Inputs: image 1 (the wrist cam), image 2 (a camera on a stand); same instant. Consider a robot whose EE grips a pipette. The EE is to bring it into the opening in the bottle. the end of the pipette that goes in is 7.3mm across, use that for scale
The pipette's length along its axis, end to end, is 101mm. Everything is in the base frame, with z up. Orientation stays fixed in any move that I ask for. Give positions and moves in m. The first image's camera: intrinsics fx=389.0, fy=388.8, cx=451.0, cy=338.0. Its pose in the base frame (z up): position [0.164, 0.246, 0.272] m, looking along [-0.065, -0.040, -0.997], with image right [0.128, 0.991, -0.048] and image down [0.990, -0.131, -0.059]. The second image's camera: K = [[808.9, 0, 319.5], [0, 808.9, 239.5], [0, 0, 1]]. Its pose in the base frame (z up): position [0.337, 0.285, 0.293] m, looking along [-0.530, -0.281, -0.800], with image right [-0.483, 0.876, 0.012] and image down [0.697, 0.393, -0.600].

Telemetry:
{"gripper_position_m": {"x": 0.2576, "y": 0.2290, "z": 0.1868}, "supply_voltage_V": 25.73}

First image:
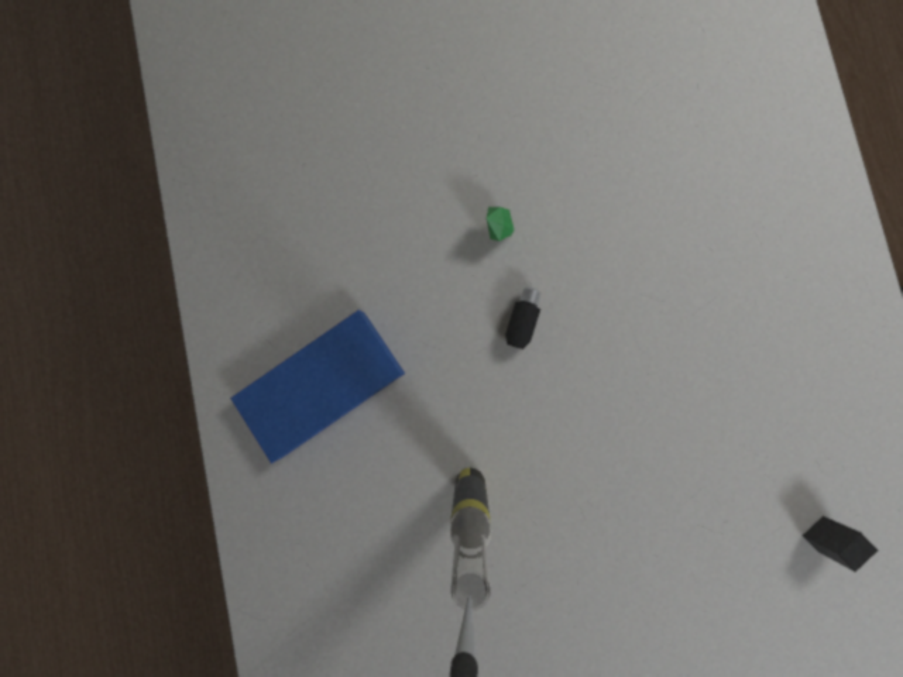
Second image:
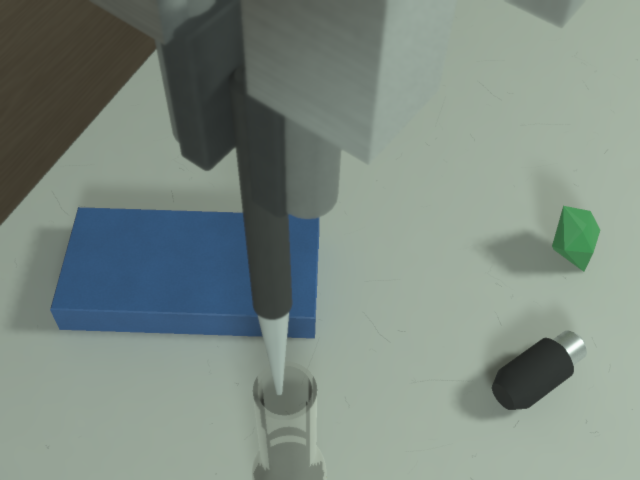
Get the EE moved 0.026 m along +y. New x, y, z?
{"x": 0.2576, "y": 0.2550, "z": 0.1868}
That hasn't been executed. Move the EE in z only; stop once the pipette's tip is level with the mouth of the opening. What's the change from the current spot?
{"x": 0.0000, "y": 0.0000, "z": -0.0012}
